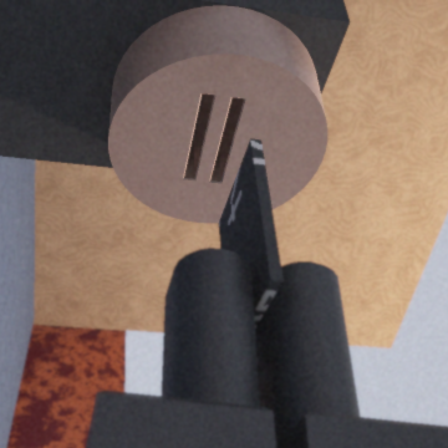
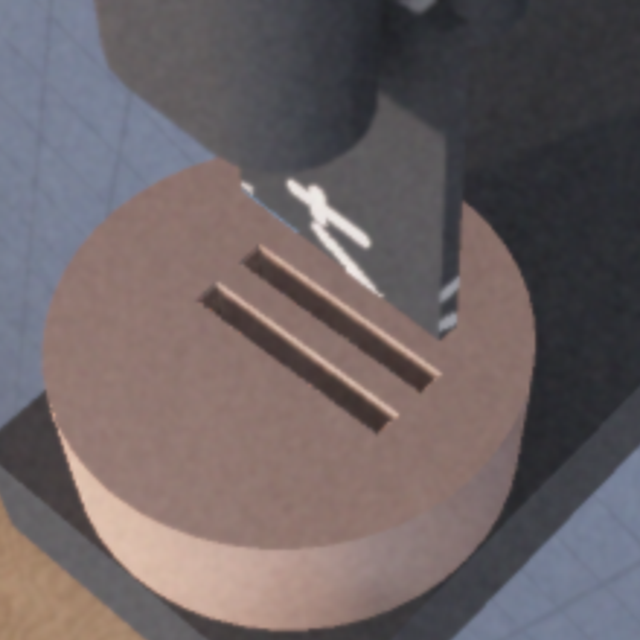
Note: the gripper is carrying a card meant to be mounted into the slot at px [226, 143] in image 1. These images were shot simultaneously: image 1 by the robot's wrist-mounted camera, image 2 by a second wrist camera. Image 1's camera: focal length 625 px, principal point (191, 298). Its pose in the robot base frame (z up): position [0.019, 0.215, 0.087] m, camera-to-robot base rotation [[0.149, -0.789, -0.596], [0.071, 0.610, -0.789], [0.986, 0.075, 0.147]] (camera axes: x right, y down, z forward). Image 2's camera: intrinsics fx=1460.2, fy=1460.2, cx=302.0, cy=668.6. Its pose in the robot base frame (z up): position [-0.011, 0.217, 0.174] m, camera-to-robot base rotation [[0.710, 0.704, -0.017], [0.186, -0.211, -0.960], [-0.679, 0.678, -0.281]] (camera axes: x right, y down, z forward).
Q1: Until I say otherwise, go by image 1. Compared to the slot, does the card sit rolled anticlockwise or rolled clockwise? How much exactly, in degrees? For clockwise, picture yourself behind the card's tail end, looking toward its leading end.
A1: 3° clockwise
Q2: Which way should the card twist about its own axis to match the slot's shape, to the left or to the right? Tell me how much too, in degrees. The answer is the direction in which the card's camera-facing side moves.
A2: 3° left
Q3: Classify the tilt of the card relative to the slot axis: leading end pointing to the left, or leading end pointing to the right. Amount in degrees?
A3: 1° left
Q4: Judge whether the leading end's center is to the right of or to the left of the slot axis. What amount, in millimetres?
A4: 1.8 mm right
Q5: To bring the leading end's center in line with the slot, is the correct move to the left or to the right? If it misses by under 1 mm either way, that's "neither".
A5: Left
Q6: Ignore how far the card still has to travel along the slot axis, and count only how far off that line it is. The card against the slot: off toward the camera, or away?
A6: toward the camera
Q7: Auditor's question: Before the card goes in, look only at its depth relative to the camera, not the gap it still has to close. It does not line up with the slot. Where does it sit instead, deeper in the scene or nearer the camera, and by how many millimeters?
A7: Nearer the camera, 7.0 mm
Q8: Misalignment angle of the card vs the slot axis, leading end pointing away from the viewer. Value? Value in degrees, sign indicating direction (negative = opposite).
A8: -1
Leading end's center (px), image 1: (238, 184)
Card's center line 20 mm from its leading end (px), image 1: (247, 264)
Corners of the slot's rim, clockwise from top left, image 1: (232, 98), (244, 99), (220, 182), (210, 181)
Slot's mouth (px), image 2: (294, 356)
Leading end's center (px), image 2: (346, 258)
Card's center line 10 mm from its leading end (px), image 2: (341, 175)
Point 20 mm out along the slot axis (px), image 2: (284, 217)
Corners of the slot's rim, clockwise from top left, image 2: (198, 299), (216, 284), (395, 415), (377, 431)
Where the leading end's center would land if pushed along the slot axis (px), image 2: (349, 393)
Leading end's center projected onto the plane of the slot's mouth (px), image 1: (232, 118)
